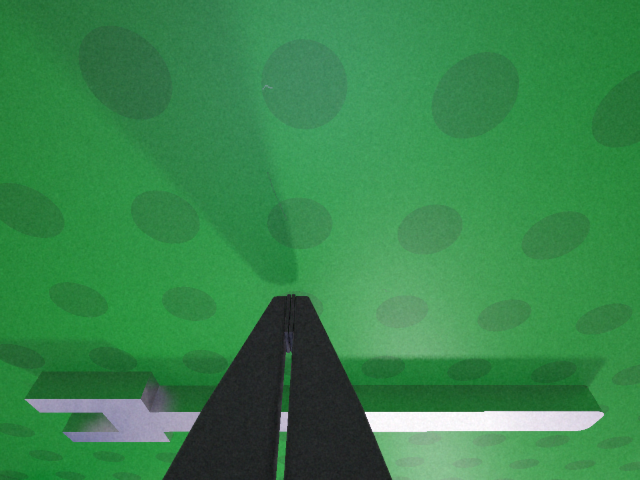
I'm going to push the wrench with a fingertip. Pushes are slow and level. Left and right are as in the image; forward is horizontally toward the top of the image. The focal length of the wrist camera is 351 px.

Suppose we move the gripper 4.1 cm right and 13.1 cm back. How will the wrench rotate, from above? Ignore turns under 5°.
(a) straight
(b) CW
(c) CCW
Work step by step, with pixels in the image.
The push goes from (292, 304) to (370, 443).
In the image, it goes mostly down.
The center of mass is at (300, 408).
The push's line passes right of the center of mass.
Pushing down, right of the center of mass, turns it clockwise.
Answer: b

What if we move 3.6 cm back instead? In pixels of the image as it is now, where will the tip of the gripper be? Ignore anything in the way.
(296, 358)

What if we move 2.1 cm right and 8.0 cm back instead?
(342, 405)
